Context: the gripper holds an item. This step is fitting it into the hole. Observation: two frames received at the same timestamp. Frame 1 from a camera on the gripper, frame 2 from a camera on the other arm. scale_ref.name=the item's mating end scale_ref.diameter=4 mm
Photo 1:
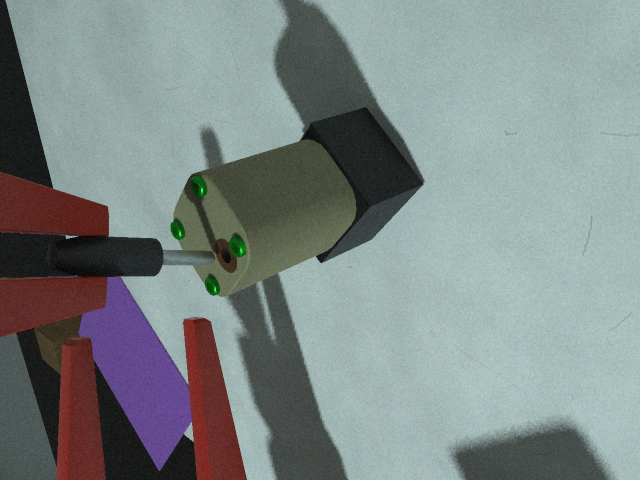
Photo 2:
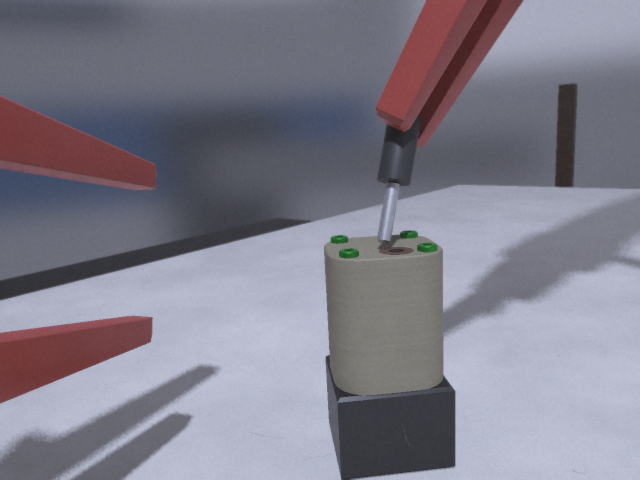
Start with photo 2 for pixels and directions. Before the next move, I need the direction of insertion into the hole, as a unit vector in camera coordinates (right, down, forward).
[0.05, 0.98, 0.20]
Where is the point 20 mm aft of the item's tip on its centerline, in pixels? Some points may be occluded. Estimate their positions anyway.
[394, 175]
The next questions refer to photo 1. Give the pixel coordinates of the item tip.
[211, 258]
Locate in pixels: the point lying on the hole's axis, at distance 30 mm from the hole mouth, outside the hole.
[125, 296]
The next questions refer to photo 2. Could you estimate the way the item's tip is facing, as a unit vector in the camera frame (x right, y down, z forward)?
[-0.17, 0.98, -0.08]
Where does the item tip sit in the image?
[383, 242]
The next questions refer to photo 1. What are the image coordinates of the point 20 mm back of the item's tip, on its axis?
[146, 257]
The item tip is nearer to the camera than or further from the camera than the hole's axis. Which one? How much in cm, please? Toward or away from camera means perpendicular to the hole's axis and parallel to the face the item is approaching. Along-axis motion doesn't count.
0.37 cm further
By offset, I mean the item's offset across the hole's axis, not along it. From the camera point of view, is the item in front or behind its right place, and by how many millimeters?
Behind, 3.7 mm
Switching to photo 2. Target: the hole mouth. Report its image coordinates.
[396, 250]
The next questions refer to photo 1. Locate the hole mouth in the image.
[226, 255]
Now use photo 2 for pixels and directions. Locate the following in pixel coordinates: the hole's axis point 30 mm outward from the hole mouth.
[393, 144]
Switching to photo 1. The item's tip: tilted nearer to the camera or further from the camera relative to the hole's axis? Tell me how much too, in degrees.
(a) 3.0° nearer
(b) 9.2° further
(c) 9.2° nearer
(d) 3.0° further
b
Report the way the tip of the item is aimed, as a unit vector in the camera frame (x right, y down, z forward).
[0.71, 0.03, 0.70]
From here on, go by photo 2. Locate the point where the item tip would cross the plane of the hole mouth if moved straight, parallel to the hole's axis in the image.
[383, 250]
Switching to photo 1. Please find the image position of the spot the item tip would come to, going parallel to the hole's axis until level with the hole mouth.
[218, 255]
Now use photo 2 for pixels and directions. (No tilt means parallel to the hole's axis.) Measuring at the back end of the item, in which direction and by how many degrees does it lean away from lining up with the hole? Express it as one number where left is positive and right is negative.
-10.9°
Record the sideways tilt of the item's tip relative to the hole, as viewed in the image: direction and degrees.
Left, 10.9°
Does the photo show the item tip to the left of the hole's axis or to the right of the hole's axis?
left
